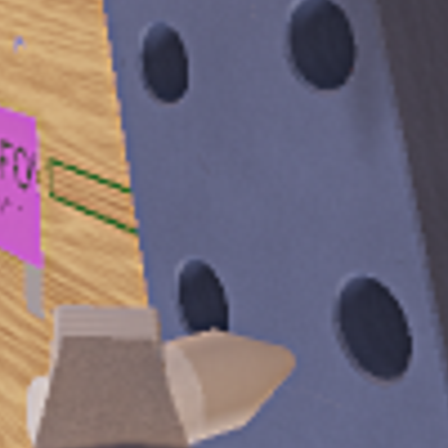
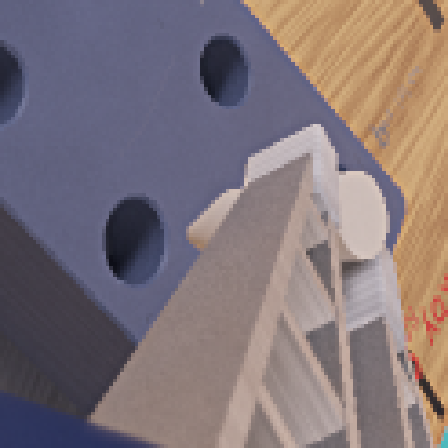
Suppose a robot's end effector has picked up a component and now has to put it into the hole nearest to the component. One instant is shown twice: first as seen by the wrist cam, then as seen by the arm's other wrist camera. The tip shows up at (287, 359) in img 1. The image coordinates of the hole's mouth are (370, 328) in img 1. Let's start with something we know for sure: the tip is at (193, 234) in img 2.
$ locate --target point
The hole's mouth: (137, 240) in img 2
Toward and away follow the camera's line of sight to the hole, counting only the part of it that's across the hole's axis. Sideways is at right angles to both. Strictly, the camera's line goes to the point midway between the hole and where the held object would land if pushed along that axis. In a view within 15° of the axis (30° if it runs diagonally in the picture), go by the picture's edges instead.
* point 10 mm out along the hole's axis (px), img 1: (316, 344)
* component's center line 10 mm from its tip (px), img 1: (228, 376)
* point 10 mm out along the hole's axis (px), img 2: (173, 236)
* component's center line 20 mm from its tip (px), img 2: (278, 224)
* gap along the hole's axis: 16 mm
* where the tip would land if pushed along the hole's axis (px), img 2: (133, 241)
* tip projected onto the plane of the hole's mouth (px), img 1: (373, 332)
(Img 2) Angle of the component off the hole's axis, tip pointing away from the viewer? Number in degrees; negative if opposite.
0
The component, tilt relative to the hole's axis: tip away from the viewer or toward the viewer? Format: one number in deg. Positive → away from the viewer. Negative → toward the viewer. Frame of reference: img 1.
0
